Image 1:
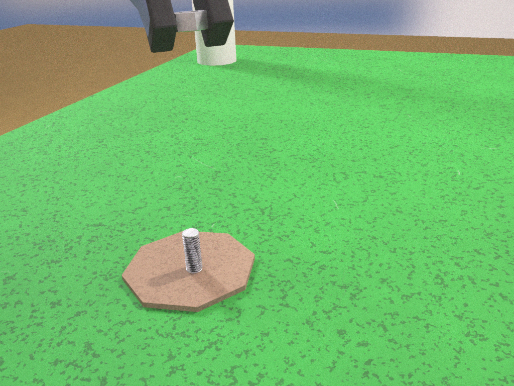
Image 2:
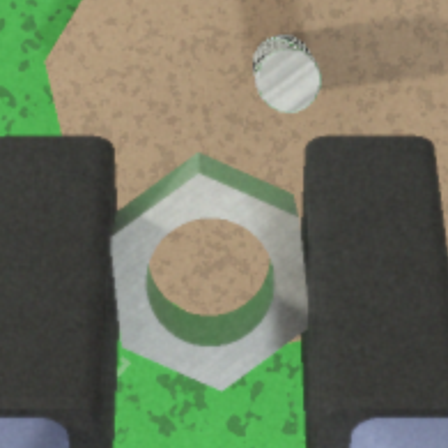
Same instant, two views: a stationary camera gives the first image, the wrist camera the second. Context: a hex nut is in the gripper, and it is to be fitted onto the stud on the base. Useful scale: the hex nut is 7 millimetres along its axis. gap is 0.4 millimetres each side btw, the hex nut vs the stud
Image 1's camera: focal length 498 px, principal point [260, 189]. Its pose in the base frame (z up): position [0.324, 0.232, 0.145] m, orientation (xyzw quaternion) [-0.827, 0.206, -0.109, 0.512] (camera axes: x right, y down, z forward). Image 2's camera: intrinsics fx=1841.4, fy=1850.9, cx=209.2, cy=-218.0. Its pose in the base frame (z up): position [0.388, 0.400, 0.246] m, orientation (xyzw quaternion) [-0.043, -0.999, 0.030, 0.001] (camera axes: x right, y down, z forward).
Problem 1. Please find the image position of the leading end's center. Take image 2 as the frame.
[209, 254]
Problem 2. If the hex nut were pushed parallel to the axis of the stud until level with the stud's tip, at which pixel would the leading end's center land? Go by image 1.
[208, 224]
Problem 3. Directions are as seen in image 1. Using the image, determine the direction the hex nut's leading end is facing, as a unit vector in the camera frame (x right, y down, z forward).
[0.07, 0.92, 0.39]
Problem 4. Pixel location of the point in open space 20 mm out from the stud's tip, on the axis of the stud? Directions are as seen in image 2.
[296, 99]
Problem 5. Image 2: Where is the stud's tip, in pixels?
[288, 80]
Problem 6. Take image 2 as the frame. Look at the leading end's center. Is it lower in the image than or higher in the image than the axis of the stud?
Lower
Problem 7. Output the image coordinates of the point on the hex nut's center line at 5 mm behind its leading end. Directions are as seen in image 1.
[188, 16]
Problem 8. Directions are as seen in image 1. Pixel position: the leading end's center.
[190, 30]
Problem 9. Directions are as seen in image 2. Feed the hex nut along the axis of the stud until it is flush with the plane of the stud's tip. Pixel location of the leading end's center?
[209, 108]
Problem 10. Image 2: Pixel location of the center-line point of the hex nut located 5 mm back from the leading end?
[210, 274]
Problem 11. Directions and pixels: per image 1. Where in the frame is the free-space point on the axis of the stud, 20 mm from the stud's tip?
[186, 194]
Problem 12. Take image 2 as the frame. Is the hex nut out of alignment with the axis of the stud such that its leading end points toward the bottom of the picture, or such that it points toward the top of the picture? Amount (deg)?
Up, 4.7 degrees
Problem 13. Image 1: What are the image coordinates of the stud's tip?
[190, 232]
